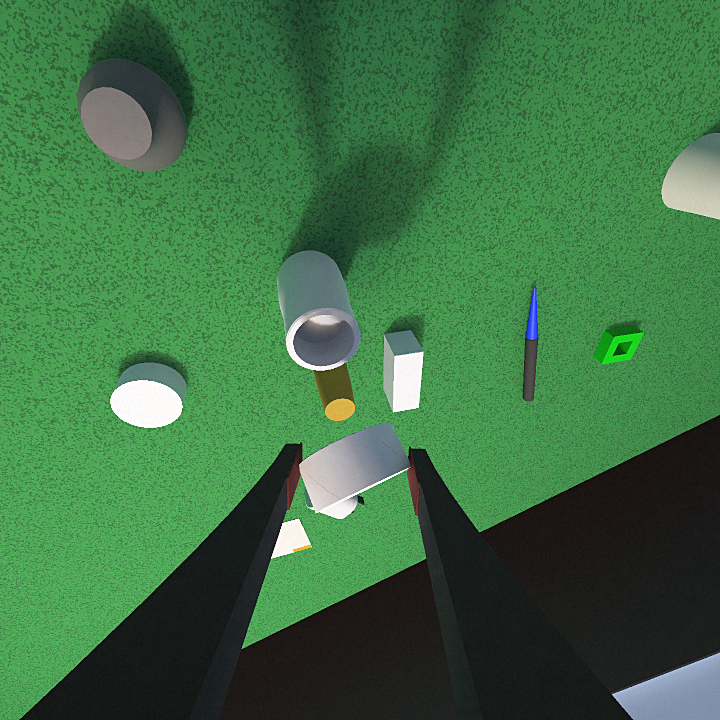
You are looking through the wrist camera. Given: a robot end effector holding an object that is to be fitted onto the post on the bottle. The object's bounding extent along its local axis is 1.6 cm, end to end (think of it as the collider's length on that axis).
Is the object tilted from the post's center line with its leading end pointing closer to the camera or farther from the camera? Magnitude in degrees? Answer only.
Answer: Closer, 31°
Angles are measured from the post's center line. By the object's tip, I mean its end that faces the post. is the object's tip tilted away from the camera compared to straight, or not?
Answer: no
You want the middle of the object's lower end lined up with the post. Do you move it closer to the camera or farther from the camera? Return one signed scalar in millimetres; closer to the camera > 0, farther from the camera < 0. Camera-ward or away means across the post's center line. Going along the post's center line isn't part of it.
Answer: 14.9
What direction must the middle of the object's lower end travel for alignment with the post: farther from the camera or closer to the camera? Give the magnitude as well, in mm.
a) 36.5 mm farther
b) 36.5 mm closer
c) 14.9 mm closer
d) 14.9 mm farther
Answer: c
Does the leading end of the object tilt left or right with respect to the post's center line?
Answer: Left
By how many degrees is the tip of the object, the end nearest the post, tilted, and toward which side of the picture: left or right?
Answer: 10° to the left
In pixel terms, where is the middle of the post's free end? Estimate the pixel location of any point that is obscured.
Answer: [324, 341]
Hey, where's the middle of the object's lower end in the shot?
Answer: [345, 445]
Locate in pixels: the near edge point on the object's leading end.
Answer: [349, 434]
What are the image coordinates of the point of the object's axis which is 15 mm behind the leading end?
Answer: [363, 486]
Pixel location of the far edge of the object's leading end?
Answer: [342, 453]
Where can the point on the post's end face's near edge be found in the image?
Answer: [317, 311]
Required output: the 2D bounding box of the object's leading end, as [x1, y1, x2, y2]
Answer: [298, 422, 390, 467]
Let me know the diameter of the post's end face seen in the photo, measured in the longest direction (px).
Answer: 72 px
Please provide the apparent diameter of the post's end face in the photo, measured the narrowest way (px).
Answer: 59 px
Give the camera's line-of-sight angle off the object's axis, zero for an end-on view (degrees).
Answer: 82°
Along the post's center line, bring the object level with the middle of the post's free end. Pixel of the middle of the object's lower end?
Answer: [328, 369]
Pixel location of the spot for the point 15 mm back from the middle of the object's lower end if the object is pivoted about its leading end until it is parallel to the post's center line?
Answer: [354, 481]
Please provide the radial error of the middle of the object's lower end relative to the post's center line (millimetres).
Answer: 15.0 mm
